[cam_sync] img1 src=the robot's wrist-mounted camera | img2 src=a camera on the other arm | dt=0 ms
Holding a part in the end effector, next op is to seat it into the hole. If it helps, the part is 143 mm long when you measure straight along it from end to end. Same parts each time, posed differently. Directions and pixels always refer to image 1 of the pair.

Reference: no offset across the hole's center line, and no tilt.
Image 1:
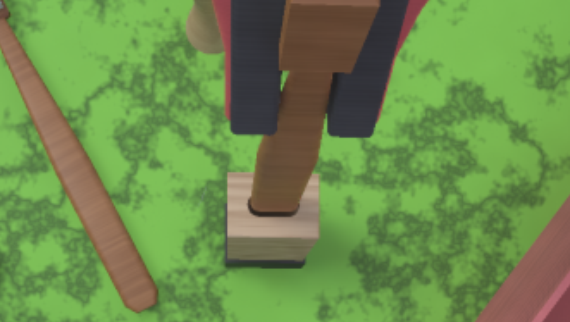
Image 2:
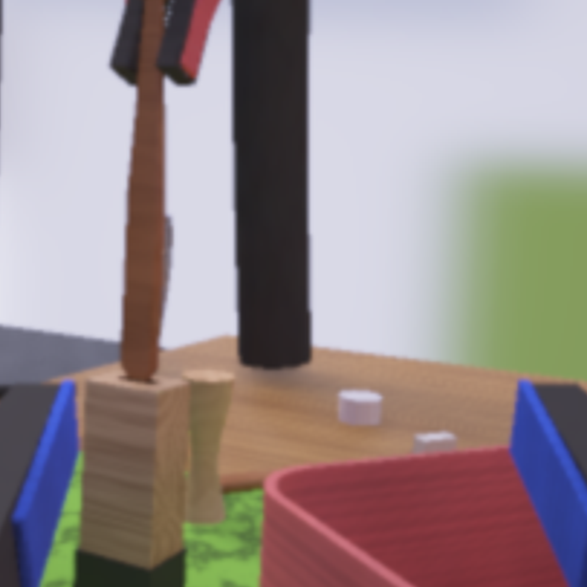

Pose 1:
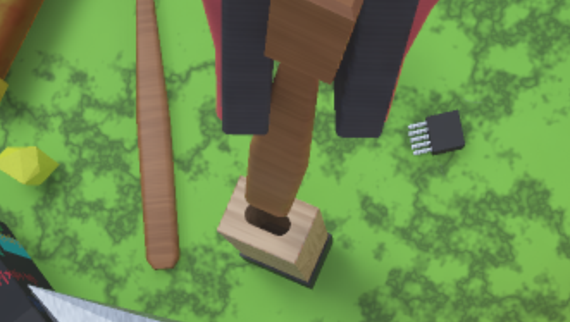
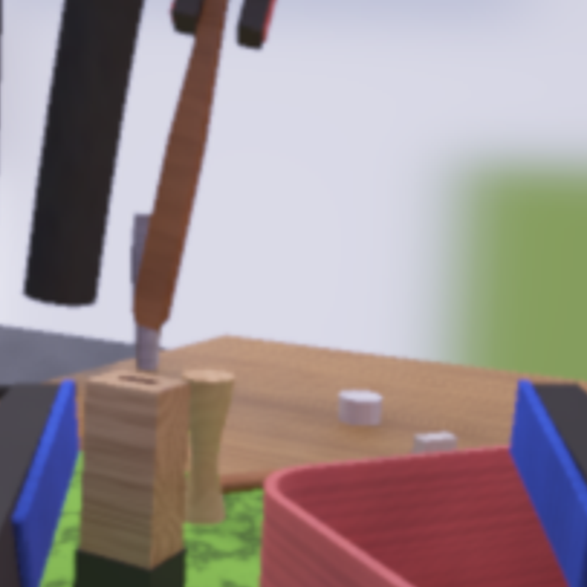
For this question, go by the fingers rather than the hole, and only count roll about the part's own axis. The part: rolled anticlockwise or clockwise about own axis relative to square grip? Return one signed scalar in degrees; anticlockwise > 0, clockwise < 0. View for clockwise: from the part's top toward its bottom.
-22

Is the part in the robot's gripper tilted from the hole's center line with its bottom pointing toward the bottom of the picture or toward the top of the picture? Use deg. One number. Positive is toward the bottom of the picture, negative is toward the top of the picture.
0

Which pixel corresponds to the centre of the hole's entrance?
(267, 219)

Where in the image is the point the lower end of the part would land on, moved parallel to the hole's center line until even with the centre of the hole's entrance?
(273, 214)

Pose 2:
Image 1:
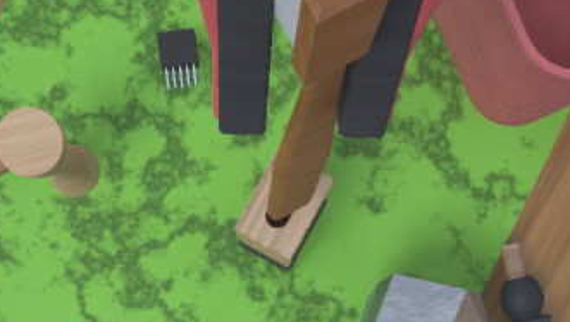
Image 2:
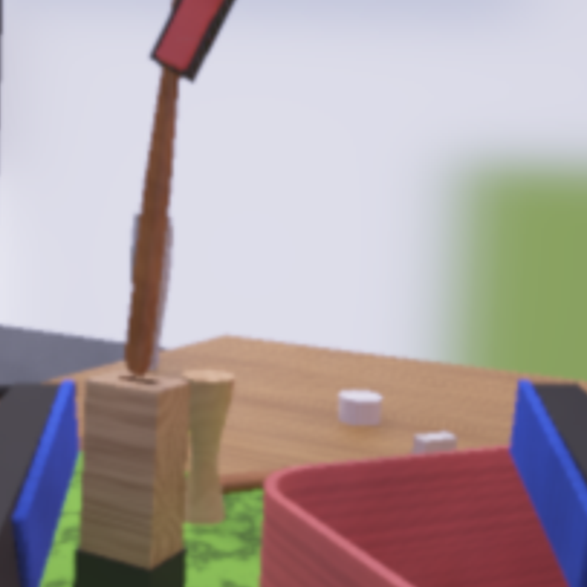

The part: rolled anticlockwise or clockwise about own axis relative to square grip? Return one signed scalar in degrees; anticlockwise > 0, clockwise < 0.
29

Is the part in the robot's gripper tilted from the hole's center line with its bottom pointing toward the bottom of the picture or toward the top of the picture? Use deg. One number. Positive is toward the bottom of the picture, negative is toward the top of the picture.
4

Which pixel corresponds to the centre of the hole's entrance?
(283, 203)

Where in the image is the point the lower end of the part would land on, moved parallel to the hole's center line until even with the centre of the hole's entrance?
(288, 206)

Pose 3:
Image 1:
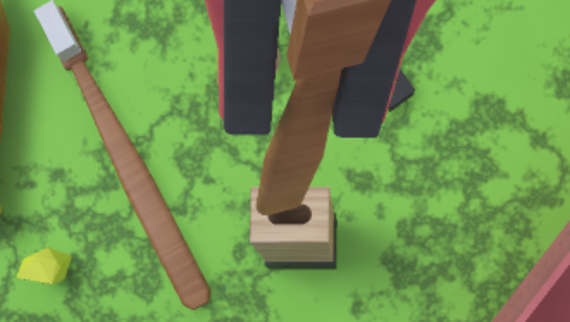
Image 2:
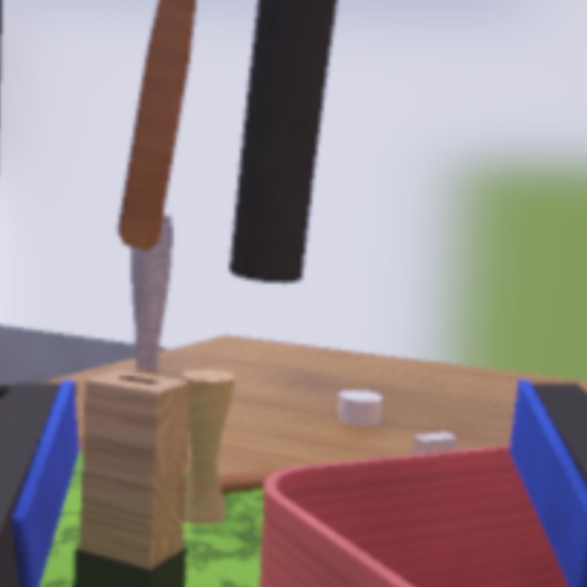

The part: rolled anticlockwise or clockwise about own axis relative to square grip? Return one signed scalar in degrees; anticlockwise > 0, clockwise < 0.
16

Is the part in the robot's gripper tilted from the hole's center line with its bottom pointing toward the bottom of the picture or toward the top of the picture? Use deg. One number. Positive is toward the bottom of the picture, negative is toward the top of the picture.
0

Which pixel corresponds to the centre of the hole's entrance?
(289, 214)

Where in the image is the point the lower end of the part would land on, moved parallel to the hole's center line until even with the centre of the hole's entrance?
(289, 227)
